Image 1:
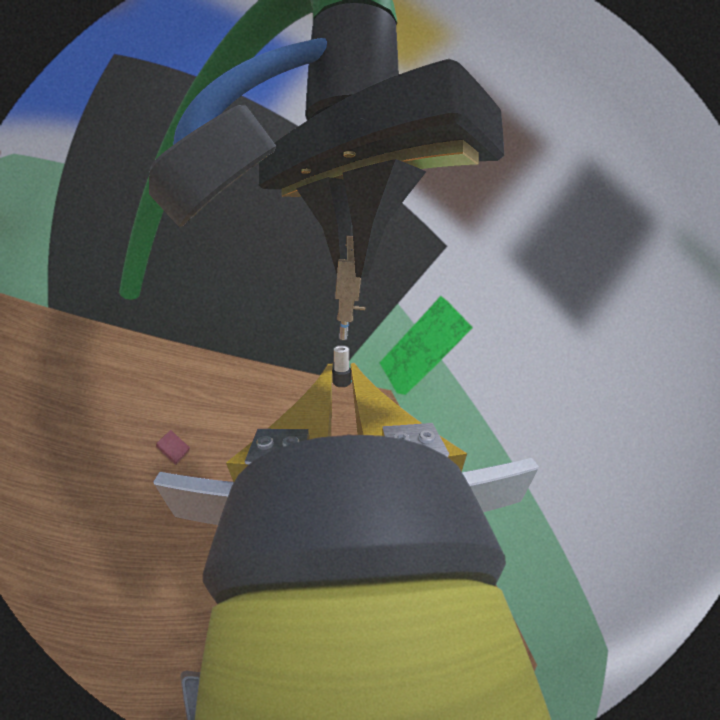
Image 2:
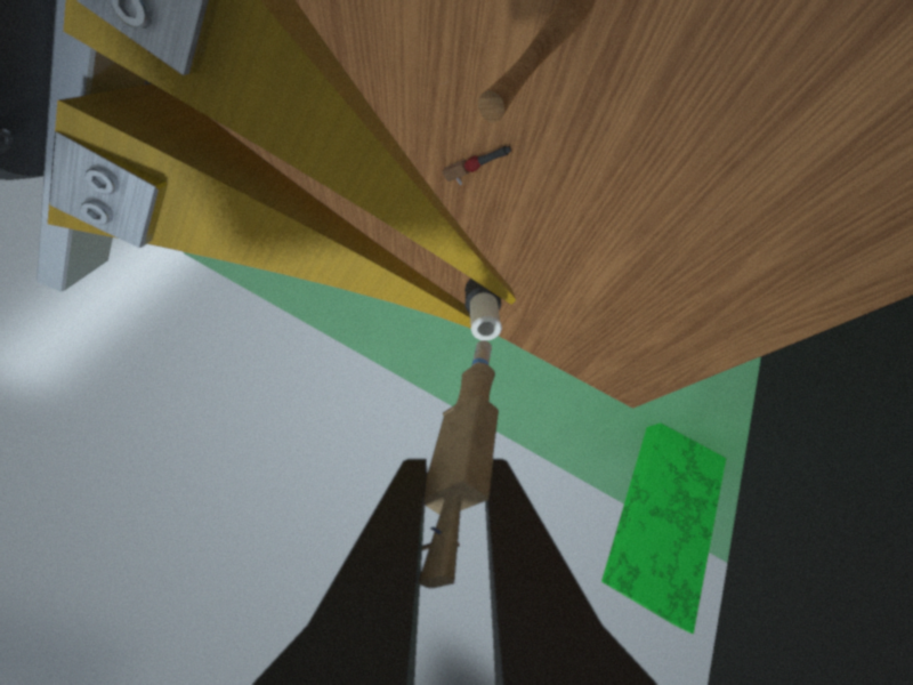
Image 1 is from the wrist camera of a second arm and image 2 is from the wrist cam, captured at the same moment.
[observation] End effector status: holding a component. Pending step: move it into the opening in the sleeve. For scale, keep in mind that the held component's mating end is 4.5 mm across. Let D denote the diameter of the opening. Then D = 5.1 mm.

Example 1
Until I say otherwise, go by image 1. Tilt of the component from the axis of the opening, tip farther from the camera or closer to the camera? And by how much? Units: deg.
9 degrees farther
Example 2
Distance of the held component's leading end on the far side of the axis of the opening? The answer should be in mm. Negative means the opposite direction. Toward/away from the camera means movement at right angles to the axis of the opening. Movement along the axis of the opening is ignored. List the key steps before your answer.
Image 1: tip at (343, 338), opening at (341, 348)
Image 2: tip at (484, 346), opening at (486, 329)
Let g be the gap along the axis, d the offset away from image 1's camera, and s the offset to the right in image 1
s ≈ 1.3 mm
In image 1 it looks 6.2 mm out along the axis: 0.92 g + 0.38 d = 6.2
In image 2 it looks -1.2 mm across the axis (right is positive): 0.68 d - 0.74 s = -1.2
Solving: g = 6.9 mm, d = -0.4 mm
Final answer: -0.4
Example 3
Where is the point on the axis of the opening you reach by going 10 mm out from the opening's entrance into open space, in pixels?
(340, 332)
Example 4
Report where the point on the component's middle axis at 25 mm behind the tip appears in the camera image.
(346, 298)
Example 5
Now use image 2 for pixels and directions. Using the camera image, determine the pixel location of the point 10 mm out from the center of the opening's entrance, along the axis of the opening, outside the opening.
(488, 351)
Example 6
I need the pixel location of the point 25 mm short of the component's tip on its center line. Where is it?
(470, 413)
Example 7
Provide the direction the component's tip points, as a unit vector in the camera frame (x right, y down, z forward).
[0.18, -0.59, 0.79]
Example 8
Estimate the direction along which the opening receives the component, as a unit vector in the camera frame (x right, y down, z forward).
[0.00, -0.62, 0.78]
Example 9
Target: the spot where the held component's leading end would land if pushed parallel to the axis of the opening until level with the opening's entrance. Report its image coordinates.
(482, 331)
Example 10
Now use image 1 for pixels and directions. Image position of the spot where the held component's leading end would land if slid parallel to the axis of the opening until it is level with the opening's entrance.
(343, 348)
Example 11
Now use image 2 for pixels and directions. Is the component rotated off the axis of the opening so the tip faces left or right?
right
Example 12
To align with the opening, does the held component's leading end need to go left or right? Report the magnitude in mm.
1.2 mm right
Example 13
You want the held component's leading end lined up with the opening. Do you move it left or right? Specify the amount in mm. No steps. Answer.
1.2 mm right
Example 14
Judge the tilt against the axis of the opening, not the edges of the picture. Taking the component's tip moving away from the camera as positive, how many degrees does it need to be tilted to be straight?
-3°
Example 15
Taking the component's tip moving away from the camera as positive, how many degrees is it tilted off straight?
3°
